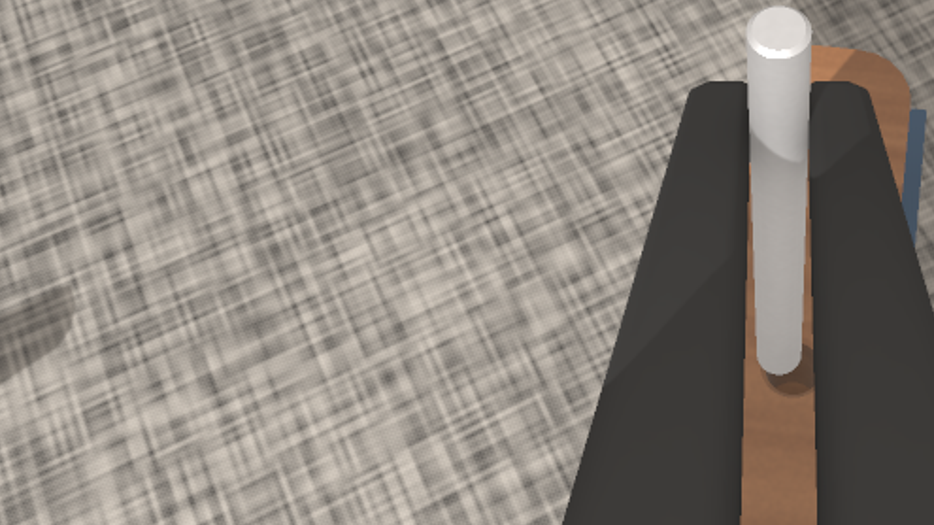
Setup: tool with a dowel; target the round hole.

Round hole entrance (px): (793,366)
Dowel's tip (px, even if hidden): (779,355)
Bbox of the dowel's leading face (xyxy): [760, 338, 797, 372]
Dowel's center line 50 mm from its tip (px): (779,112)
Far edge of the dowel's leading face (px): (779,338)

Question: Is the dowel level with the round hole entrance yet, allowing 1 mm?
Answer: No
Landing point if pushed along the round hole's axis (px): (779,381)
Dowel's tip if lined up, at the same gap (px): (793,339)

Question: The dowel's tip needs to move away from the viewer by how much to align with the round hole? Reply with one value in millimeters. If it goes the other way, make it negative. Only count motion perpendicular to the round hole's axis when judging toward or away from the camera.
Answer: 2
